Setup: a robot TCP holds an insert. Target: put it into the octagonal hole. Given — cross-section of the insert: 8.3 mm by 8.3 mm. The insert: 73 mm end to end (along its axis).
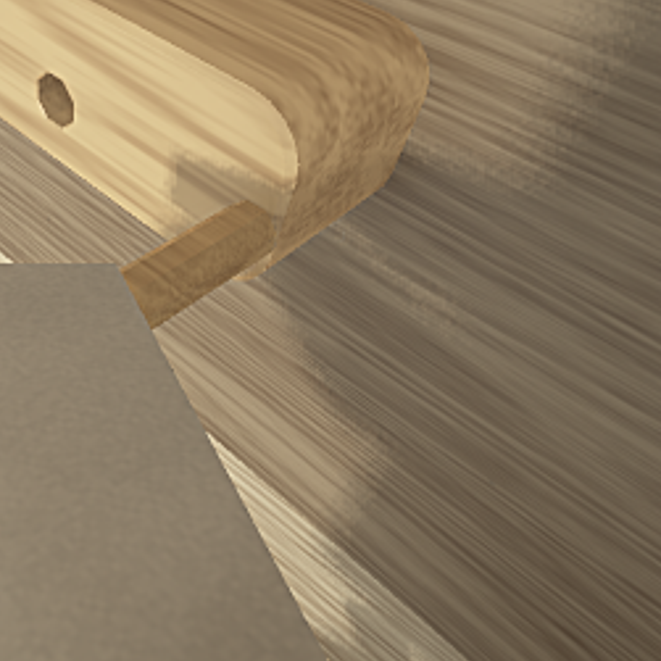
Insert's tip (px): (250, 228)
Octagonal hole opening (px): (54, 101)
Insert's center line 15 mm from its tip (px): (179, 271)
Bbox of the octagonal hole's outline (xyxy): [36, 74, 72, 127]
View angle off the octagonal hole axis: 56 degrees
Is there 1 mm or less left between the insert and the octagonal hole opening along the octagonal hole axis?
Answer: Yes
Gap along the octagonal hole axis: 0.4 mm
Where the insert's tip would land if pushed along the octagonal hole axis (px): (252, 227)
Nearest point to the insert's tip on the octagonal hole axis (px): (52, 102)
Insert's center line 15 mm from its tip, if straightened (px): (178, 277)
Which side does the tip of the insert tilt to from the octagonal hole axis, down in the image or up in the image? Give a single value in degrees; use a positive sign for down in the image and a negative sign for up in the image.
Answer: +2
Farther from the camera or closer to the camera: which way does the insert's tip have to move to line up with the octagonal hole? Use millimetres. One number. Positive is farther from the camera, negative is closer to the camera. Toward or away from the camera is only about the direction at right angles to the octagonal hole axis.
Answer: +28.8
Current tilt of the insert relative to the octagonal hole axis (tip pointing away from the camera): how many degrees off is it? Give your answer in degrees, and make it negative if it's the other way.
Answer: +3
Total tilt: 4 degrees
